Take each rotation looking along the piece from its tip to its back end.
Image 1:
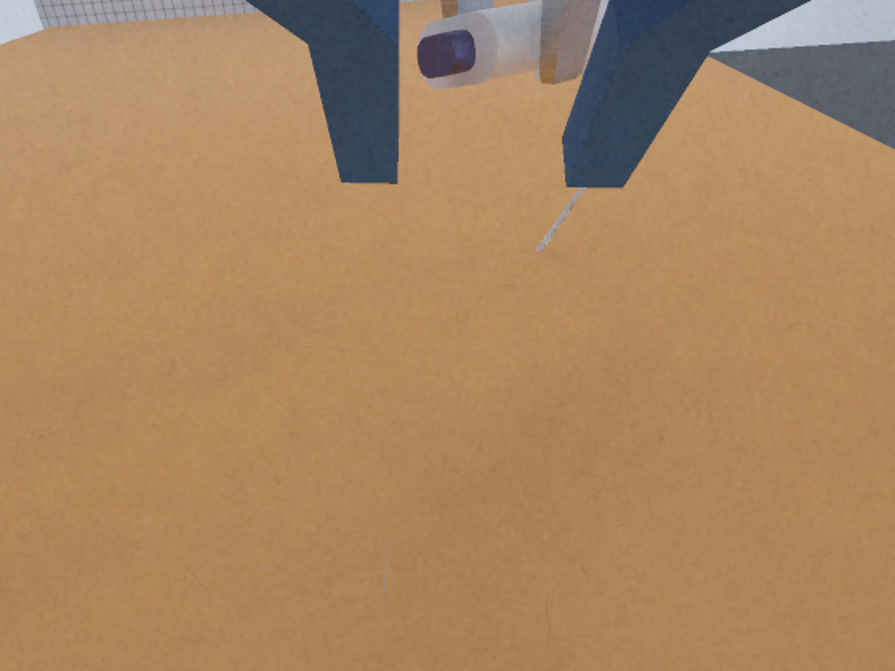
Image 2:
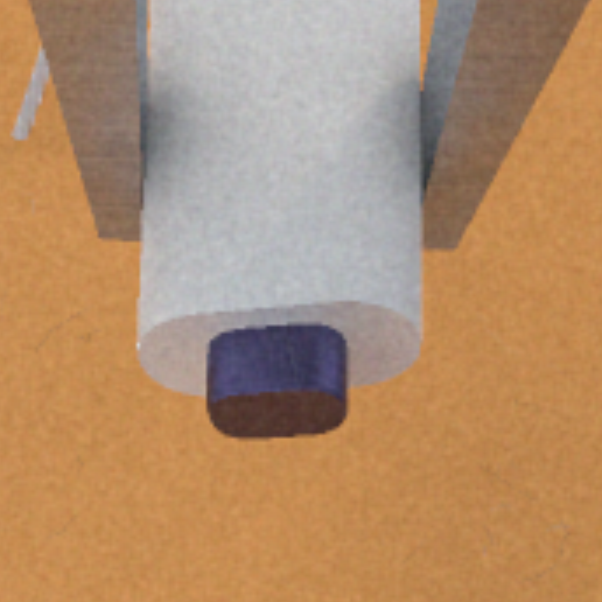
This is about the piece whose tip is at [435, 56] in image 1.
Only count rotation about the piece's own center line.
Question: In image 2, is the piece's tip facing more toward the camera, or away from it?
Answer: toward

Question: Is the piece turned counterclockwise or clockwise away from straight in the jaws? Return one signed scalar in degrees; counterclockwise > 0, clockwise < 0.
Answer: 12.2
